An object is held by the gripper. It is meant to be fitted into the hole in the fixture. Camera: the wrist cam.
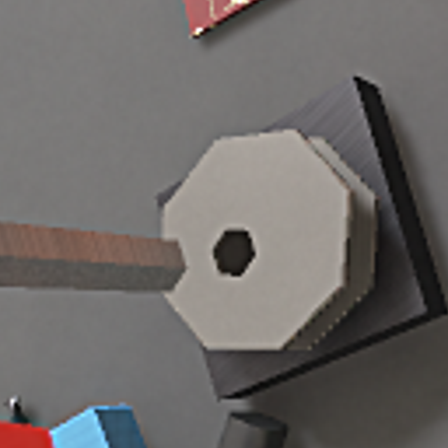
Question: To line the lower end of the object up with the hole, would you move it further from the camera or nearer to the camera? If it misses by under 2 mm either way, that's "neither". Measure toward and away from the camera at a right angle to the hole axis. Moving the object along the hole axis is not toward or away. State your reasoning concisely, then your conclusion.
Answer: Leading end at [164, 265], hole at [233, 252]
Gap along the axis ≈ 35.8 mm
Pushed straight in, it lands at [277, 277]
Its miss has a component of 47.7 px nearer to the camera
Scale that way ≈ 5.01 px/mm
Offset = 47.7 / 5.01 = 9.5 mm
So: further
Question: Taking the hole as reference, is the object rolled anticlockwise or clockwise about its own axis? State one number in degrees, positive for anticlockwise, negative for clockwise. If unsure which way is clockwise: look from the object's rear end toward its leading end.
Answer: 0
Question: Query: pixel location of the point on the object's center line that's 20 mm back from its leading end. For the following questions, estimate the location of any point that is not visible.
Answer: [83, 260]
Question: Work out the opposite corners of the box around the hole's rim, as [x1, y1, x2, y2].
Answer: [212, 228, 255, 276]
